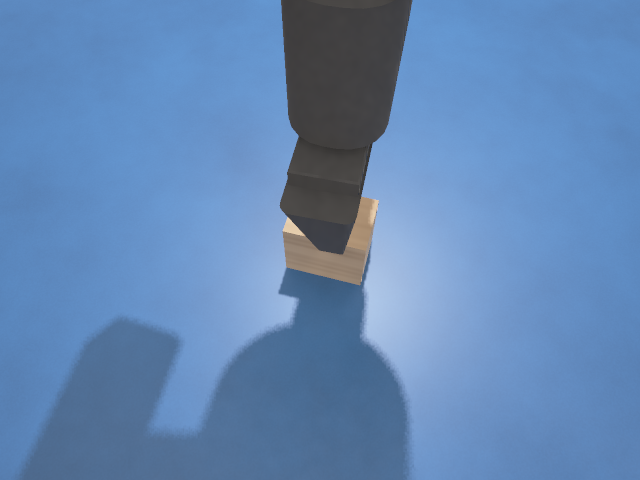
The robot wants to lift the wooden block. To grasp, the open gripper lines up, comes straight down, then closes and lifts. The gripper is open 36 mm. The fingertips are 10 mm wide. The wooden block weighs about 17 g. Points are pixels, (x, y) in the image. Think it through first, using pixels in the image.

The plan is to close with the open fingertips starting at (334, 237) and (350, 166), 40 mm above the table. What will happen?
Way in: clear.
Between the pads: nothing. They close 8 mm short of it.
Answer: The fingers miss it, and close on air.
